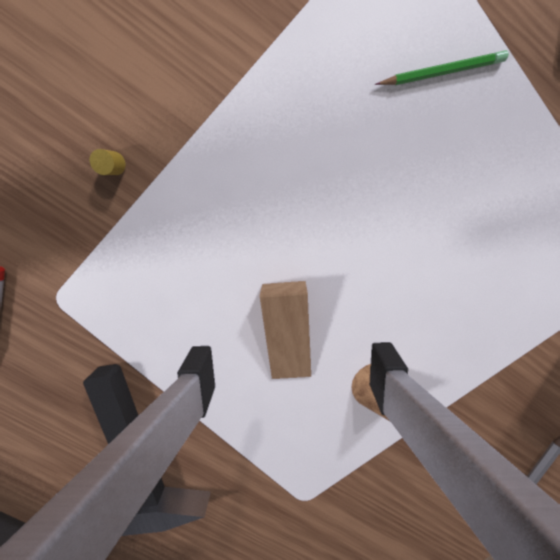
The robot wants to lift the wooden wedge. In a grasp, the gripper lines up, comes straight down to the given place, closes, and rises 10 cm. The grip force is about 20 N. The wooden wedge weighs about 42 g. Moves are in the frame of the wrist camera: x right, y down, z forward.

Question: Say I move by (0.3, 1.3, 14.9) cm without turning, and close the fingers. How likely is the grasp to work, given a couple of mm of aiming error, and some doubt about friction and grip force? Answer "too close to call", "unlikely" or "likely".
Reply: likely

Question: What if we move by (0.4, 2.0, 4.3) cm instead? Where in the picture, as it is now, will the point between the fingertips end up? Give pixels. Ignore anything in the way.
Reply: (296, 380)

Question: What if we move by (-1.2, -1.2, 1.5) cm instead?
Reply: (266, 333)

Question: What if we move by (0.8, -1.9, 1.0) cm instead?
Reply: (307, 320)

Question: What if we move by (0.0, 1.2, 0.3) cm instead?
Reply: (291, 389)

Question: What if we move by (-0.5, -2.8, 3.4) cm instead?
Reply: (279, 298)

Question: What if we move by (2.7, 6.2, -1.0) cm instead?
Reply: (357, 521)

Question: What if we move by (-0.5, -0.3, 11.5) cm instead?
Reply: (280, 323)

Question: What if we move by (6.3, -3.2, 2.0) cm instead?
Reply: (411, 291)
